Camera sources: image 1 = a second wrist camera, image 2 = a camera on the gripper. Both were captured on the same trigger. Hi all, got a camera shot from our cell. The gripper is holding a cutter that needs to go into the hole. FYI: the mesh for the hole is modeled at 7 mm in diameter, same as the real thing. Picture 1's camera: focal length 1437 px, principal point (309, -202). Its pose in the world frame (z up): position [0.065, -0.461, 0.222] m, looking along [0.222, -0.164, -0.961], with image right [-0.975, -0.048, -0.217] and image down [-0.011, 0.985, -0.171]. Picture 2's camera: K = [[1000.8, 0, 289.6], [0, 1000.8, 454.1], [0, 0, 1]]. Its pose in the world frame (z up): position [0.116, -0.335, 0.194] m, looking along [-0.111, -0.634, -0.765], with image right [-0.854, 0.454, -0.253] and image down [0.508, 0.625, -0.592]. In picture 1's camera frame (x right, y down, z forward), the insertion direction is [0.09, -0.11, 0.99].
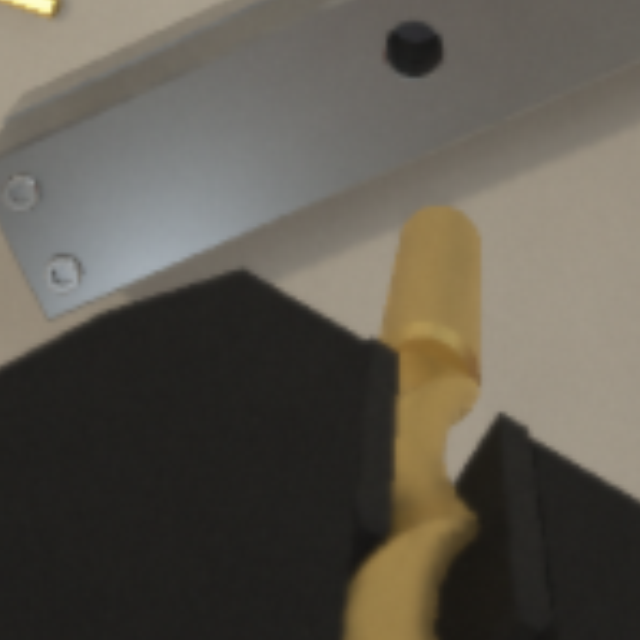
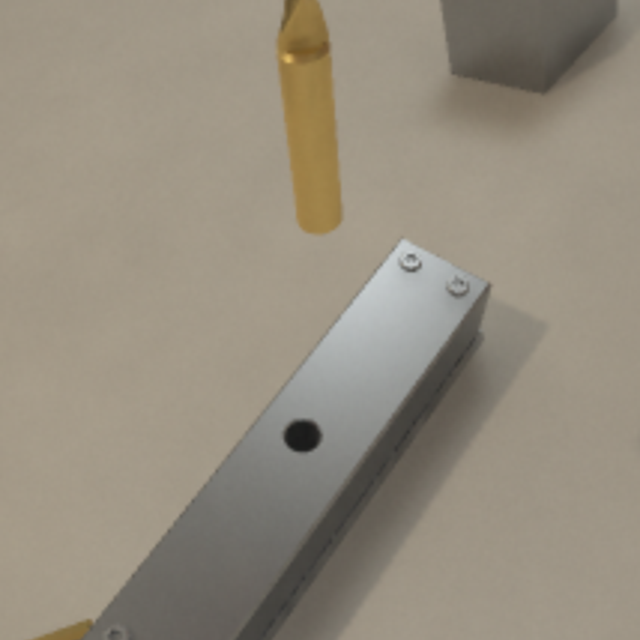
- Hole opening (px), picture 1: (414, 50)
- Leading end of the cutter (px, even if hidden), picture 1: (440, 244)
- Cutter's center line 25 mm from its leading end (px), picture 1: (428, 356)
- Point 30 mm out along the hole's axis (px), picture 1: (409, 135)
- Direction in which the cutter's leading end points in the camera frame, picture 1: [0.12, 0.02, 0.99]
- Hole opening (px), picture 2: (302, 435)
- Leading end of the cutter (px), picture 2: (320, 221)
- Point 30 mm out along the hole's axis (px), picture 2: (304, 350)
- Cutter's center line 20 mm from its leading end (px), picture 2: (308, 105)
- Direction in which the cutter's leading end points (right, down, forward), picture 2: [0.10, 0.54, 0.83]
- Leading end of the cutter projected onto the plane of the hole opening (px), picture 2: (312, 423)
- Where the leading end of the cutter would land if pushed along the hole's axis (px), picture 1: (438, 40)
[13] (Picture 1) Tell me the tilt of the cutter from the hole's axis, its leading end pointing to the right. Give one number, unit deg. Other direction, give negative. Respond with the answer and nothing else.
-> 2.1
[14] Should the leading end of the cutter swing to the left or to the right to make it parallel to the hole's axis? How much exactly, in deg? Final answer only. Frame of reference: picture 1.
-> 2.1° left
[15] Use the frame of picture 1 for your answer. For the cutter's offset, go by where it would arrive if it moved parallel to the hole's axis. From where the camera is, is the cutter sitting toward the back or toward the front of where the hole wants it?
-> front
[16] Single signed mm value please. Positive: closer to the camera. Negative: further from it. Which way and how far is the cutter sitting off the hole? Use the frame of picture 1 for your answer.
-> 1.4
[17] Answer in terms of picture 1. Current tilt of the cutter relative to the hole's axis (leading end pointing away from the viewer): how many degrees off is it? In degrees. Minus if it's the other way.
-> 7.6
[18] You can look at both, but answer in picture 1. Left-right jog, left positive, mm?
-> 3.0 mm
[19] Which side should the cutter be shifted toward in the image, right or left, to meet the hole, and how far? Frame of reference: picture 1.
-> Left, 3.0 mm
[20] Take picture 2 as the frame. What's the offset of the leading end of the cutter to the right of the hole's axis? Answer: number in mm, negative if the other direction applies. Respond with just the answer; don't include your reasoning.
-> 1.8
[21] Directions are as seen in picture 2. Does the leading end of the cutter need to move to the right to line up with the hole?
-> No
